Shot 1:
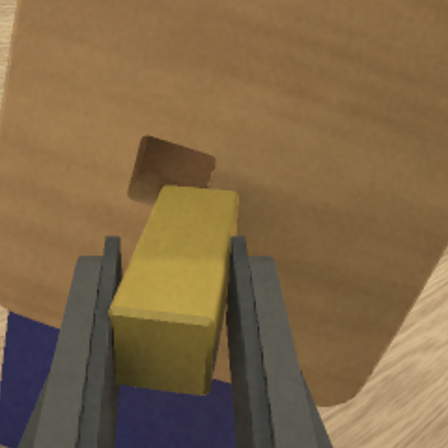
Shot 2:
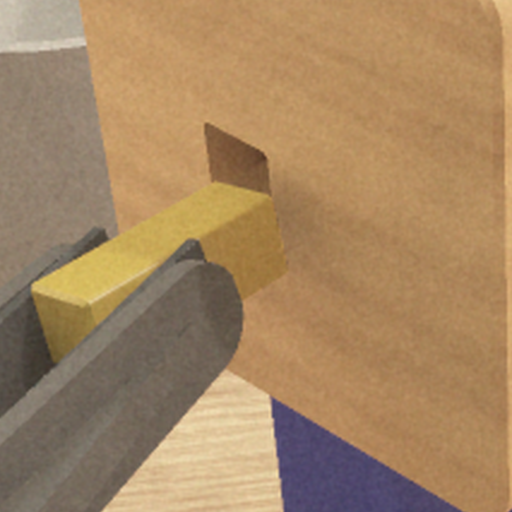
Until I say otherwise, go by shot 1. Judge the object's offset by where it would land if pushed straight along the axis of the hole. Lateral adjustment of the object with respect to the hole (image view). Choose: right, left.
Left
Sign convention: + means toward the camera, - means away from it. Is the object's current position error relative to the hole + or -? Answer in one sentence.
The error is -.
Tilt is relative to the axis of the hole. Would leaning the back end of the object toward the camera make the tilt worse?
Yes
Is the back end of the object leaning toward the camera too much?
Yes
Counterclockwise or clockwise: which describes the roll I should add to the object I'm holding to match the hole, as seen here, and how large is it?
Clockwise, 14°.
